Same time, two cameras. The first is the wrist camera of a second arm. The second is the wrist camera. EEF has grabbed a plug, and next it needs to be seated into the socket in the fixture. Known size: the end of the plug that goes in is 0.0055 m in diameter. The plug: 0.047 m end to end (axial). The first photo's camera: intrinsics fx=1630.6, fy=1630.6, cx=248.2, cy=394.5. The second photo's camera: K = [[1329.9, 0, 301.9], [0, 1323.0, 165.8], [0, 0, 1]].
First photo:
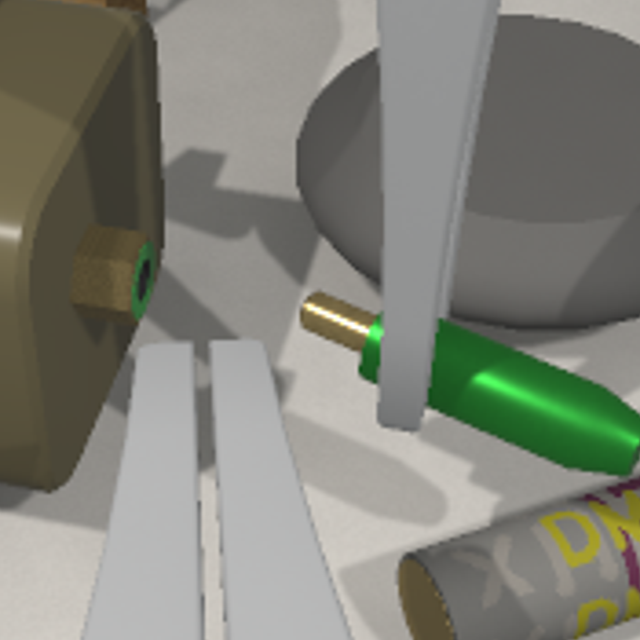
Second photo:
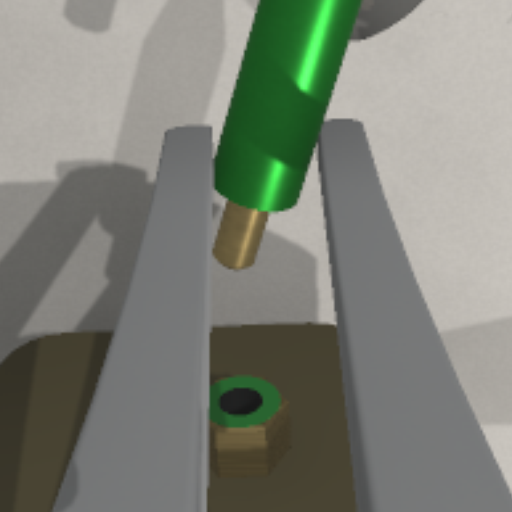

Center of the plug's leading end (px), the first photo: (306, 307)
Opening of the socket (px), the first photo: (143, 280)
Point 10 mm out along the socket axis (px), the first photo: (215, 292)
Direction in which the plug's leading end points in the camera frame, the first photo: [-0.85, -0.39, 0.35]
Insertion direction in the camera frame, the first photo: [-0.97, -0.17, 0.17]
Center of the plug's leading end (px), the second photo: (231, 261)
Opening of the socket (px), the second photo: (240, 401)
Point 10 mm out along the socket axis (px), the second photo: (236, 341)
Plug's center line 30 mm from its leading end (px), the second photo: (296, 47)
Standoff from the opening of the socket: 22.5 mm
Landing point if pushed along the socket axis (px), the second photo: (240, 401)
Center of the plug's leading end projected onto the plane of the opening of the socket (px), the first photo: (143, 280)
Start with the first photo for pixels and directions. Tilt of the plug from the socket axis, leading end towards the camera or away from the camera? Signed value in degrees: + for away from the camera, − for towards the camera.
11.7
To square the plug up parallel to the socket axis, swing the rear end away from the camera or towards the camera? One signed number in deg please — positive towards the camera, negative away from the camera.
-11.7
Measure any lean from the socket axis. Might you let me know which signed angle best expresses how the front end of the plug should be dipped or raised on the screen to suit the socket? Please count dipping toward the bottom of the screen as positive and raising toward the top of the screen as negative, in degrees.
+12.9°
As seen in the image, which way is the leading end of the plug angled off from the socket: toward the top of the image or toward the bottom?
top
